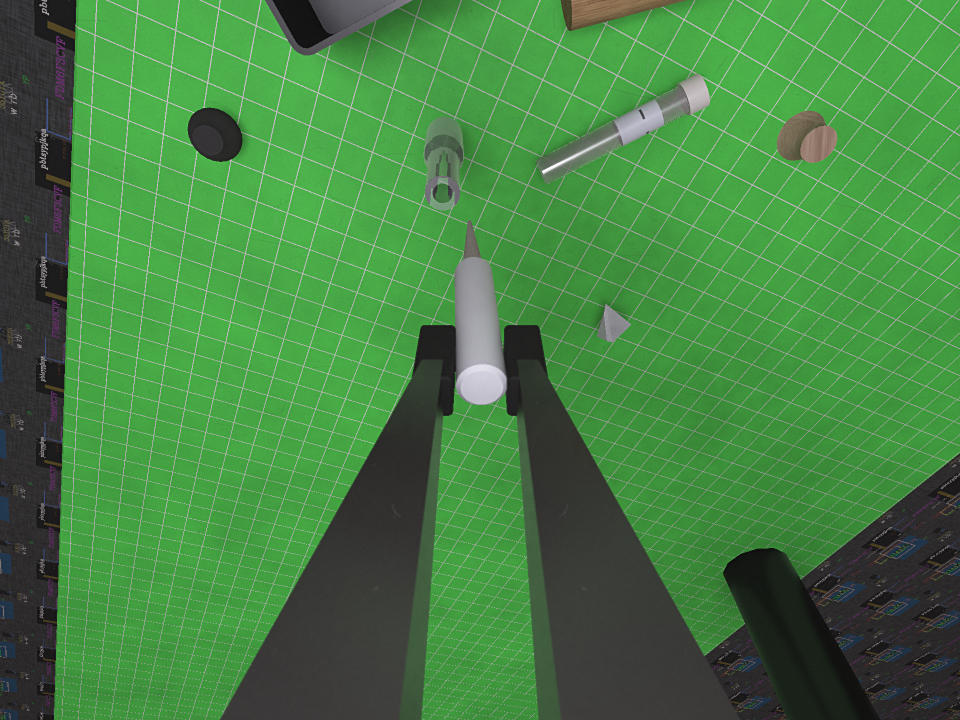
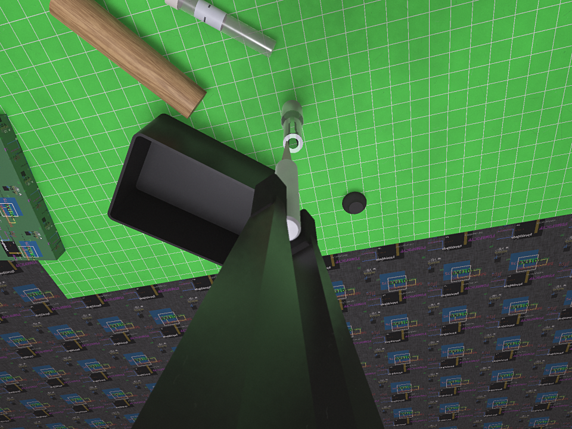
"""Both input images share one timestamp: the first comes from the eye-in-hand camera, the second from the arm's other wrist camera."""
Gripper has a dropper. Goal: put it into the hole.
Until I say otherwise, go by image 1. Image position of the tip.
(469, 221)
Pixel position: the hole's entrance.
(442, 193)
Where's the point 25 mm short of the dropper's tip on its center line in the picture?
(471, 250)
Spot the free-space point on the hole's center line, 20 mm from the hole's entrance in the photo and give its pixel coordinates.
(441, 211)
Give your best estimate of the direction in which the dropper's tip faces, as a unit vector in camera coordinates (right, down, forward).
[-0.04, -0.57, 0.82]
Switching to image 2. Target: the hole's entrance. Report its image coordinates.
(292, 143)
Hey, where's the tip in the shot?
(287, 141)
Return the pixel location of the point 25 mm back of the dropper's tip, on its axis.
(286, 156)
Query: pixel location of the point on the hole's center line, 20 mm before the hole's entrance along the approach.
(293, 153)
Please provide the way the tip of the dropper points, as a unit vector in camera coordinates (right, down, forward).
[0.01, -0.52, 0.86]
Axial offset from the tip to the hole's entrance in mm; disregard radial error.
24.5 mm
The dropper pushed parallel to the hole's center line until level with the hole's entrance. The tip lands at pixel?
(287, 130)
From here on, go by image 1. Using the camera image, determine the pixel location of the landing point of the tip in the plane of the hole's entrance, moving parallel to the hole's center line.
(467, 198)
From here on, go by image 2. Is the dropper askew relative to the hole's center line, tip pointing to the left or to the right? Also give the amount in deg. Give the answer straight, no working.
0.0°
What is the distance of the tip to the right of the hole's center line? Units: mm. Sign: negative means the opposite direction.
-3.9
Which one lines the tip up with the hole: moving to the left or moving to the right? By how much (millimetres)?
right, 3.9 mm
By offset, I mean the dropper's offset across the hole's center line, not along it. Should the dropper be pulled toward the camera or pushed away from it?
pushed
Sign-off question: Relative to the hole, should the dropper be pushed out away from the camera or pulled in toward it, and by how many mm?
Out away from the camera, 9.4 mm
